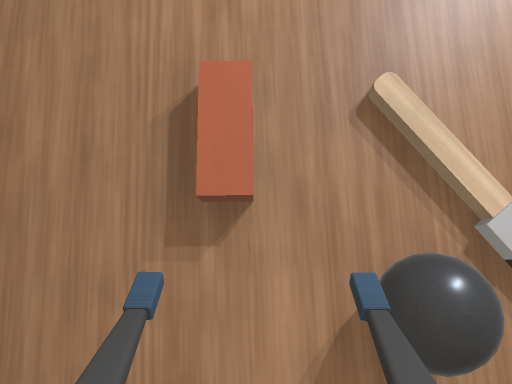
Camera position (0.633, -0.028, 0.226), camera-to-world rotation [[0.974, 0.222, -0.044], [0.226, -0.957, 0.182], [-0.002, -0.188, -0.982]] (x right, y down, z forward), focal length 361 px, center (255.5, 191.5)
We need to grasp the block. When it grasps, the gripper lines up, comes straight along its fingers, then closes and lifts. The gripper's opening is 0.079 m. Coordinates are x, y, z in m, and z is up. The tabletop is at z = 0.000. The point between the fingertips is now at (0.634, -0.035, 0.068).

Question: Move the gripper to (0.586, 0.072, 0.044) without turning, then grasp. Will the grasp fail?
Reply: Yes.
